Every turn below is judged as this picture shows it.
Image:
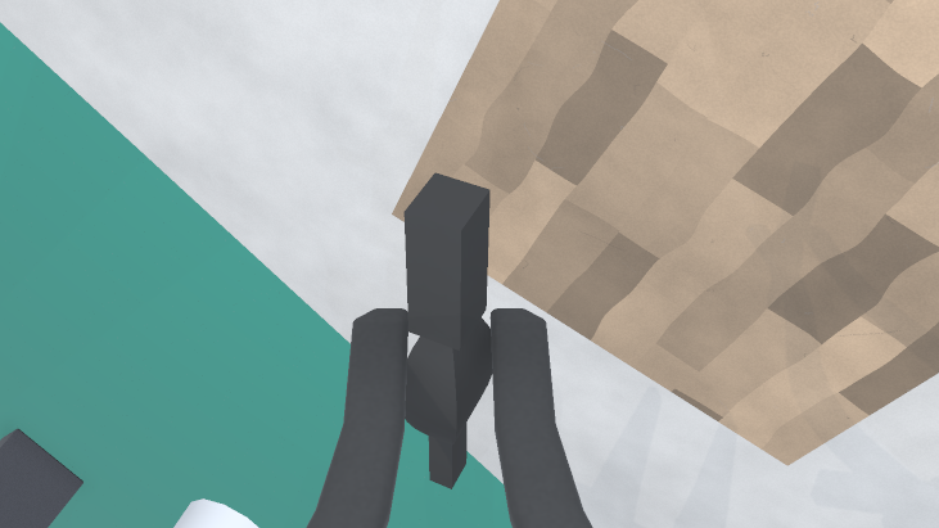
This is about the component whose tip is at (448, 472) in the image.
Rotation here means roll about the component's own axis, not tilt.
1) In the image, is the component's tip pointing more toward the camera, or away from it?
Away
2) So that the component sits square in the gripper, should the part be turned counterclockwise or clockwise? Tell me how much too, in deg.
Counterclockwise, 26°
